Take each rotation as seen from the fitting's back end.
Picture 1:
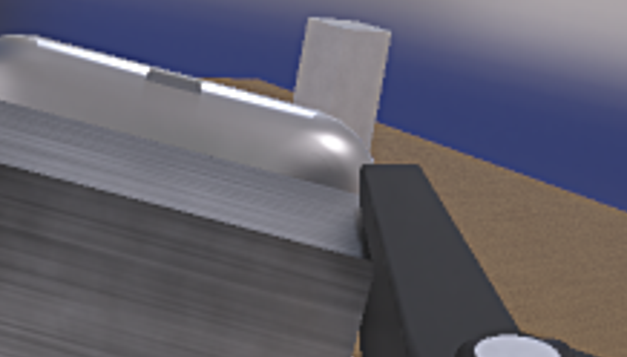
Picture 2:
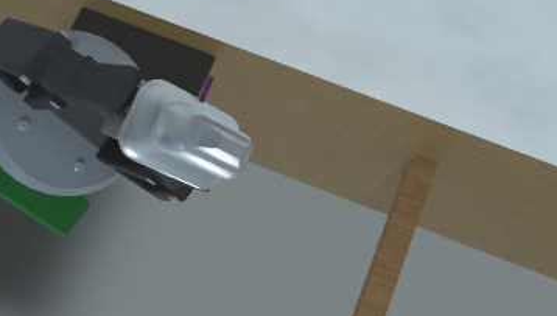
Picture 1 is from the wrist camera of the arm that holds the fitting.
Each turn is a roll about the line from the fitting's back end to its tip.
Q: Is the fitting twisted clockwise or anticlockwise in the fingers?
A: clockwise

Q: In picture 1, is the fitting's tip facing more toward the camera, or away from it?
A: away

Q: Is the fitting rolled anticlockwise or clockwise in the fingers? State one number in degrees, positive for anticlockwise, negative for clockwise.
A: -15
